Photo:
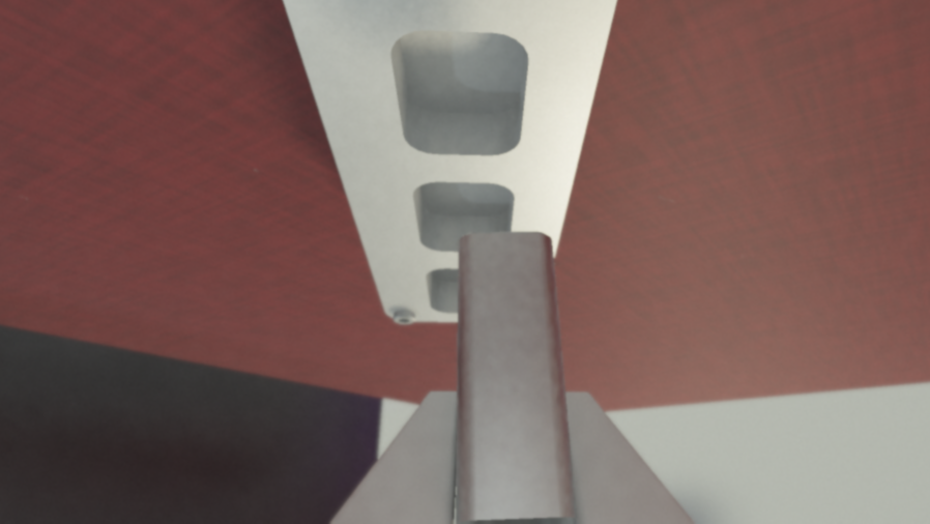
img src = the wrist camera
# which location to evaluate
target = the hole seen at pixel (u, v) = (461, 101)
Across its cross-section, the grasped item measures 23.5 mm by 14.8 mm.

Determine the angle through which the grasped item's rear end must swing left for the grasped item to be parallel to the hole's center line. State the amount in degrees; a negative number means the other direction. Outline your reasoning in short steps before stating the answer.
Leading end at (503, 266)
30 mm back along its center line: (509, 448)
If it were straight, that would be at (503, 451)
The difference has a component of 5.9 px right
At about 6.92 px/mm, that's 5.9 / 6.92 = 0.9 mm
Its rear end leans asin(0.9 / 30) = 2° that way, so its leading end points left
Answer: 2

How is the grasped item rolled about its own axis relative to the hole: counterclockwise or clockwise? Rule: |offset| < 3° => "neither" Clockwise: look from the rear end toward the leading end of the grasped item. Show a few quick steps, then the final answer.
Across its leading end, its midline runs from (464, 266) to (541, 265)
Matched to the hole, that would run from (464, 266) to (541, 265)
So it's rolled about 0°
Answer: neither

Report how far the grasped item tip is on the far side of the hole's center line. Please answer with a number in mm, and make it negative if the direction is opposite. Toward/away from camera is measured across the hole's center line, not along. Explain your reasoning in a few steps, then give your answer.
Leading end at (503, 266), hole at (461, 101)
Gap along the axis ≈ 22.3 mm
Pushed straight in, it lands at (503, 159)
Its miss has a component of 57.4 px away from the camera
Scale that way ≈ 3.59 px/mm
Offset = 57.4 / 3.59 = 16.0 mm
Answer: 16.0

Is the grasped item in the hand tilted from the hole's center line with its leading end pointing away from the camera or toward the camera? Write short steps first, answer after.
Leading end at (503, 266)
30 mm back along its center line: (509, 448)
If it were straight, that would be at (503, 451)
The difference has a component of 2.1 px toward the camera
At about 1.36 px/mm, that's 2.1 / 1.36 = 1.5 mm
Its rear end leans asin(1.5 / 30) = 3° that way, so its leading end points away from the camera
Answer: Away

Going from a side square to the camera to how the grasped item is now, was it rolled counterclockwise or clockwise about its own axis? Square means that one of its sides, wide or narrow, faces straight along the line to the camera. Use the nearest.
Clockwise

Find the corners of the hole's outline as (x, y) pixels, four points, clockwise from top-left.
(386, 29), (531, 34), (519, 156), (406, 153)

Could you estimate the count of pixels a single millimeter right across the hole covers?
6.1

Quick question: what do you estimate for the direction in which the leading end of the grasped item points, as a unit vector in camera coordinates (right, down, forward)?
[-0.04, -0.84, 0.55]
